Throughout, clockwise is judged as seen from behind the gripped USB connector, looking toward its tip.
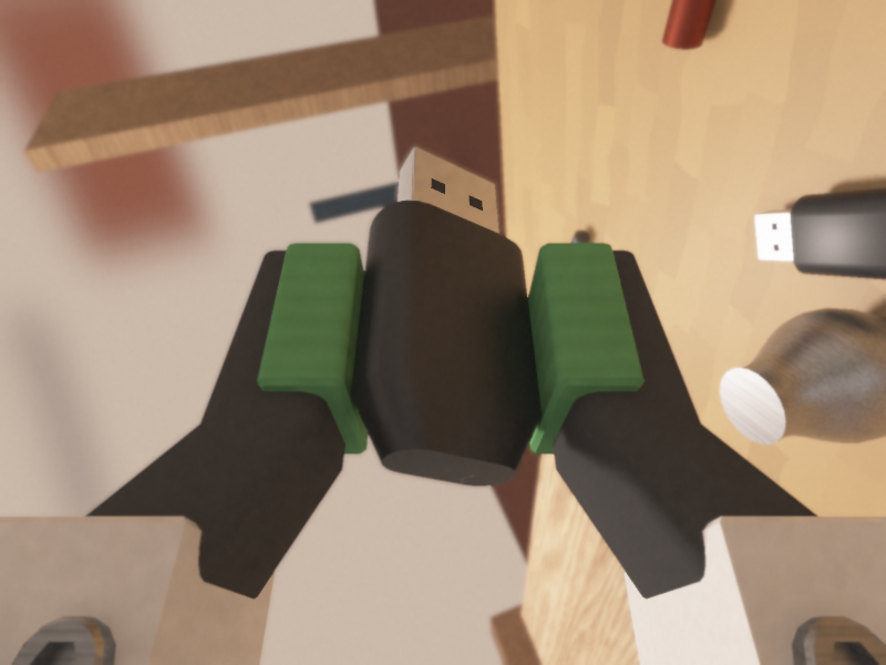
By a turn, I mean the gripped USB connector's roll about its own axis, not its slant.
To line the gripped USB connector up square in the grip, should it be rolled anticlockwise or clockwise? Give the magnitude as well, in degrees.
anticlockwise, 29°
